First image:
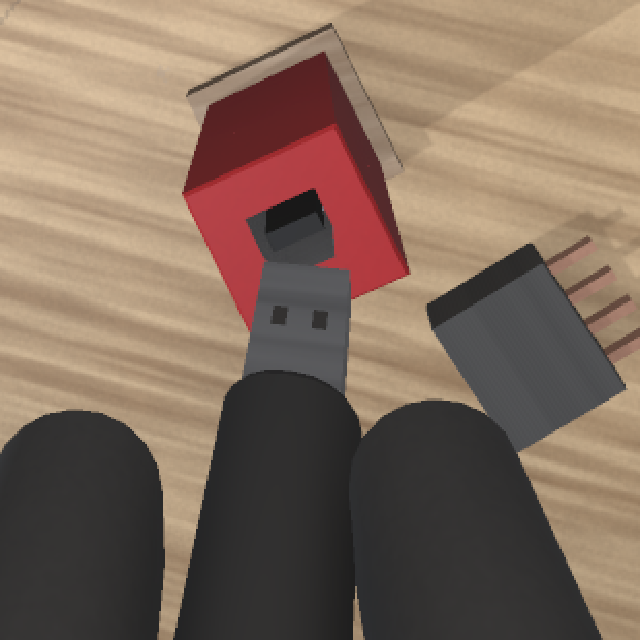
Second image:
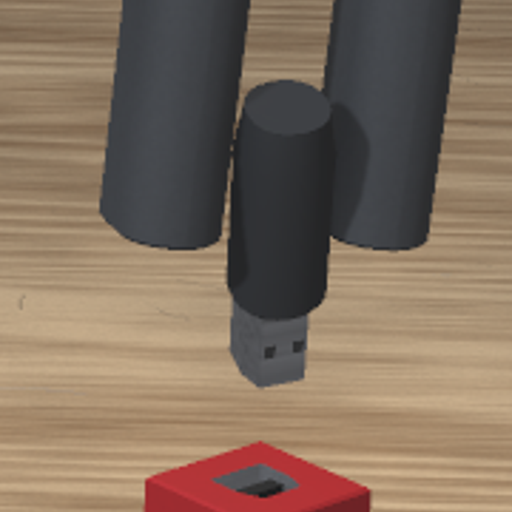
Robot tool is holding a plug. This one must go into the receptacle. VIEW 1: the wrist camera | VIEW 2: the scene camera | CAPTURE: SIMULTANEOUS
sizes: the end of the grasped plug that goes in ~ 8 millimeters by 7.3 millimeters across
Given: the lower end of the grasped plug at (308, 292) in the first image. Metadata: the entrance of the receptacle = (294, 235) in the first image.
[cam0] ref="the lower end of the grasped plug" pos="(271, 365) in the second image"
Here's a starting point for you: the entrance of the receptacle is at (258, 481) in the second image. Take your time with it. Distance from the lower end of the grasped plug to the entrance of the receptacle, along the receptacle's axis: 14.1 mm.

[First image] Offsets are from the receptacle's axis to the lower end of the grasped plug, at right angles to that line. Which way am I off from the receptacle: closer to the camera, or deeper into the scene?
Closer to the camera.
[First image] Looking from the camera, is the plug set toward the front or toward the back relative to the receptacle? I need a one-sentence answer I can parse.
It is set toward the front.
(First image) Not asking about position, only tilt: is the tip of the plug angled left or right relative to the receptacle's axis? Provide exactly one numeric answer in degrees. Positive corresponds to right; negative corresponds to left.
8
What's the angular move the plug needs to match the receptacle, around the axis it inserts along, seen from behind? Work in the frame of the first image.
25 degrees counterclockwise
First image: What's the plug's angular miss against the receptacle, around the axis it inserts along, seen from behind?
25 degrees clockwise
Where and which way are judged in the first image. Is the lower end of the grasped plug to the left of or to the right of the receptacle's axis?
right
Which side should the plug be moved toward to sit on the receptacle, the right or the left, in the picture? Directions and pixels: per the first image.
left
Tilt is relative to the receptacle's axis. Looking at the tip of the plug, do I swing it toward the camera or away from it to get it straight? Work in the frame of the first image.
Away
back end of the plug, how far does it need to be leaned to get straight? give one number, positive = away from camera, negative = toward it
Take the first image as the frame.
-20°
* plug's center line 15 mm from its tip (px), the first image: (287, 457)
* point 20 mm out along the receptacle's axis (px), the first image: (296, 348)
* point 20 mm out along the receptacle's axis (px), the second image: (269, 324)
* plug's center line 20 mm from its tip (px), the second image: (279, 236)
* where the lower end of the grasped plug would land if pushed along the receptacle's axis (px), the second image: (264, 475)
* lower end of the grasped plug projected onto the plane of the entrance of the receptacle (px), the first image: (306, 221)
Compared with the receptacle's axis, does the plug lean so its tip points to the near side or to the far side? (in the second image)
far side
